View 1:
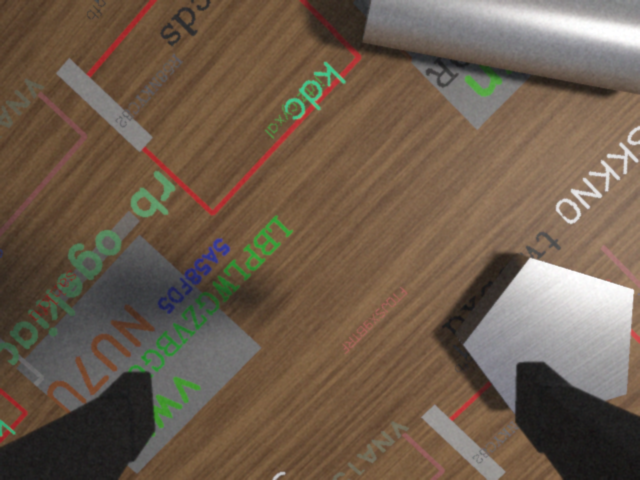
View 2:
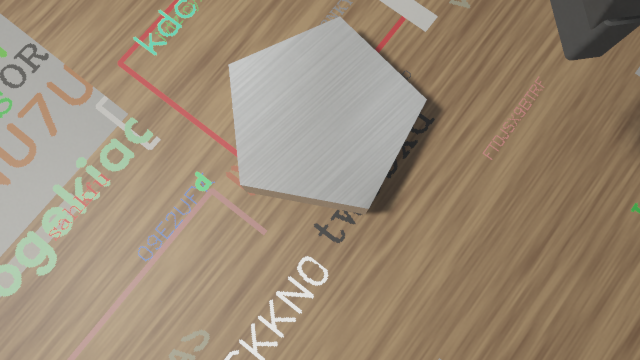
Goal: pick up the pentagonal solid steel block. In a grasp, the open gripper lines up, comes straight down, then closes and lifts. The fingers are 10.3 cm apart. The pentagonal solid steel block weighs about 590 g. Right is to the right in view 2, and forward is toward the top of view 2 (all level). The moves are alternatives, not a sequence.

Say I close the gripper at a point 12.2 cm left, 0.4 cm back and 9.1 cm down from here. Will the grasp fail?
Yes

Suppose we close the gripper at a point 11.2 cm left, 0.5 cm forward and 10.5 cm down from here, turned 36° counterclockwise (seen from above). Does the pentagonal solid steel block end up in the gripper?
Yes.

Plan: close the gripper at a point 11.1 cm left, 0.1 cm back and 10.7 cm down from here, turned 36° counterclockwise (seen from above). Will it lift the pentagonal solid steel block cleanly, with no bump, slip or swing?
Yes

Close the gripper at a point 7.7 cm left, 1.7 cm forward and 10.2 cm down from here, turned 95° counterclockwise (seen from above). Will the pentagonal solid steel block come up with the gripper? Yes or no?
No

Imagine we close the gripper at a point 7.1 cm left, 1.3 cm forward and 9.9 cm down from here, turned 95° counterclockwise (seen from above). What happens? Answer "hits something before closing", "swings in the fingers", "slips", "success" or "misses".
slips

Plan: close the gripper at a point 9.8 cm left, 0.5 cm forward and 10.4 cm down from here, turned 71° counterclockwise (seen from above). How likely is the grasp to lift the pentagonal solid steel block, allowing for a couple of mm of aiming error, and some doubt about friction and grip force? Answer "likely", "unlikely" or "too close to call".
too close to call

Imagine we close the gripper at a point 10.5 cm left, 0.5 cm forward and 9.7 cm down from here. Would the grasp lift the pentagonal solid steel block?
Yes.

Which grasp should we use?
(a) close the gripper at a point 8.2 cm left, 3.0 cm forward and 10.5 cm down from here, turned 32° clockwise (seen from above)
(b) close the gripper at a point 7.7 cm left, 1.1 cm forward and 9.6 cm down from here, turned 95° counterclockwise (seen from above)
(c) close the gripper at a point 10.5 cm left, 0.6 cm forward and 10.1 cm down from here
(c)

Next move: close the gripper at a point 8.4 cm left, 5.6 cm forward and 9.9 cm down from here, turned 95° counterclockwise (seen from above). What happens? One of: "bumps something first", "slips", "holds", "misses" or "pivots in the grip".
bumps something first

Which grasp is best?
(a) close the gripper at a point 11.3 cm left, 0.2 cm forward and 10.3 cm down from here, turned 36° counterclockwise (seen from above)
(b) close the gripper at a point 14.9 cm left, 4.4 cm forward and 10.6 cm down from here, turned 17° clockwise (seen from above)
(a)
